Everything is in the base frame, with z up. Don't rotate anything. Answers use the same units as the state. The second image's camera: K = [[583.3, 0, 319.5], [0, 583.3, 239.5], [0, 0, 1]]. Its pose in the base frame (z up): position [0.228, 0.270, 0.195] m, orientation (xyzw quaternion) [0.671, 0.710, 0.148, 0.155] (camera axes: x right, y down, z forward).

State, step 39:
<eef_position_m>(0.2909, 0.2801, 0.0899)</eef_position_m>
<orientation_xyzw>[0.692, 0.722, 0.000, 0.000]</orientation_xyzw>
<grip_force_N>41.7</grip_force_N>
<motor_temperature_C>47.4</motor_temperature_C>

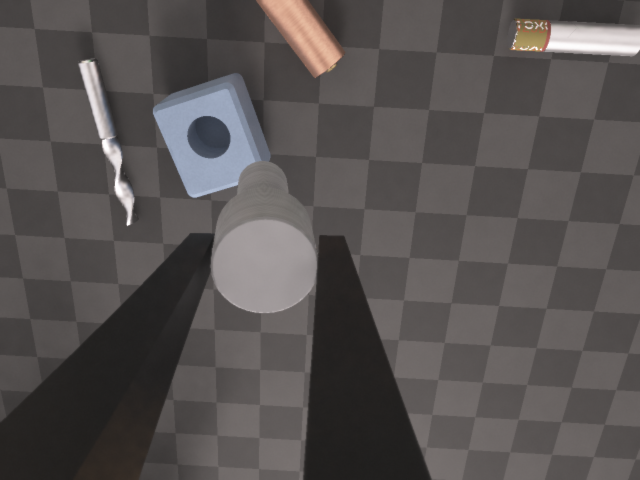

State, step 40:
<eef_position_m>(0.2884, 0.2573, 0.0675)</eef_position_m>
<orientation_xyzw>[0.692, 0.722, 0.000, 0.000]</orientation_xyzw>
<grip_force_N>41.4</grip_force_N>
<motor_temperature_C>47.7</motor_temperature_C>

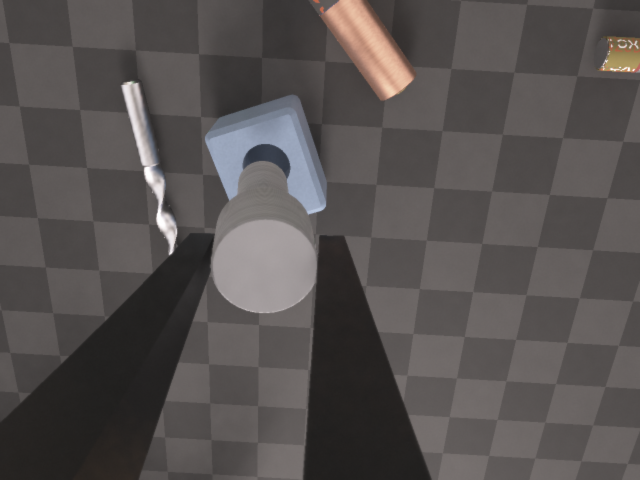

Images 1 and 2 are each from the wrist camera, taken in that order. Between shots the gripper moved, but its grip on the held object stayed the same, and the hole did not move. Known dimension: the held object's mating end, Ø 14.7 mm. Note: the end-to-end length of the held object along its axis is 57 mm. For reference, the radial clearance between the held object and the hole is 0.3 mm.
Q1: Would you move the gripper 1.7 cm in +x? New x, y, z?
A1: (0.3054, 0.2573, 0.0675)

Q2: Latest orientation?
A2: [0.692, 0.722, 0.000, 0.000]

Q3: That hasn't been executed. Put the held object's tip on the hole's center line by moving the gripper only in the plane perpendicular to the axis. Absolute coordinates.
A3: (0.2871, 0.2573, 0.0675)
